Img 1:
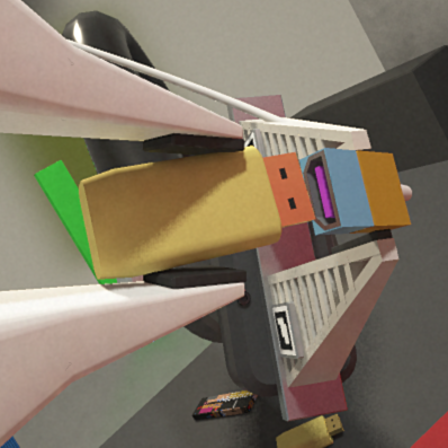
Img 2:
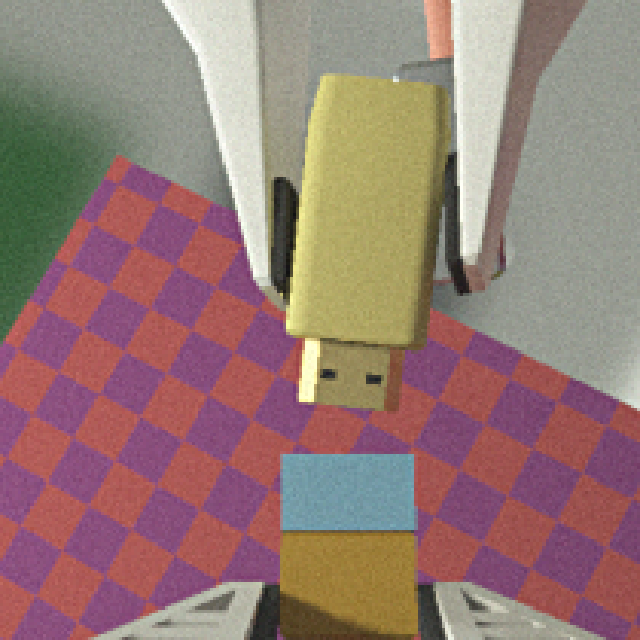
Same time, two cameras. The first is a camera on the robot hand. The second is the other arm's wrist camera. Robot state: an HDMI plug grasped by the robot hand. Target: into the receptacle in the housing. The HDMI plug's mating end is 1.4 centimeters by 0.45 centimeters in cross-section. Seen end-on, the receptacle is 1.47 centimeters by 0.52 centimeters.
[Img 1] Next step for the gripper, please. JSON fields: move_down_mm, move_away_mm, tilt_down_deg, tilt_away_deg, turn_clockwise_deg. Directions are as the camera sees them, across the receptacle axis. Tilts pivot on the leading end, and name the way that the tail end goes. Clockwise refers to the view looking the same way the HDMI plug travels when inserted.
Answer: {"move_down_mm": 0.8, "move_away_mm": 2.4, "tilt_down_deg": -11, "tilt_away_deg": -14, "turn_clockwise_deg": -1}

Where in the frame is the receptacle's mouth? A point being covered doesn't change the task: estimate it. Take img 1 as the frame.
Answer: (319, 191)

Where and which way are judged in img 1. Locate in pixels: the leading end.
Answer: (300, 187)

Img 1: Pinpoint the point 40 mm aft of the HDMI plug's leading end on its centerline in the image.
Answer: (108, 226)

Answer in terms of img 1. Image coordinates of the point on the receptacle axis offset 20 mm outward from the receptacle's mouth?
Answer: (248, 190)

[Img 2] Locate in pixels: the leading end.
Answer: (348, 407)

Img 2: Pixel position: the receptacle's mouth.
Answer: (348, 460)

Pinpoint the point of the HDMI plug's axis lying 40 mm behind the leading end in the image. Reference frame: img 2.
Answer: (381, 116)

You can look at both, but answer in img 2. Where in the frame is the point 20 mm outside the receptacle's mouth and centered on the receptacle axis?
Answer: (348, 321)

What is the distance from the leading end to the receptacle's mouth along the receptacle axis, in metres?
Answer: 0.008 m

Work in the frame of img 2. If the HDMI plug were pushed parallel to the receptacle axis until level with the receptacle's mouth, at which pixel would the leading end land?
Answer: (348, 464)

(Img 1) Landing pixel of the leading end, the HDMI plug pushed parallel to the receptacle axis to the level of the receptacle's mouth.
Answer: (328, 188)

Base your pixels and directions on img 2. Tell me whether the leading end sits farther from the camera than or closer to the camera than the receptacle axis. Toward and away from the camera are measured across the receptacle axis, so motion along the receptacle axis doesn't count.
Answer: Farther

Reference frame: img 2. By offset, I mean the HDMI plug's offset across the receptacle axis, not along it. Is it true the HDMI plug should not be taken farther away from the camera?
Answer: Yes
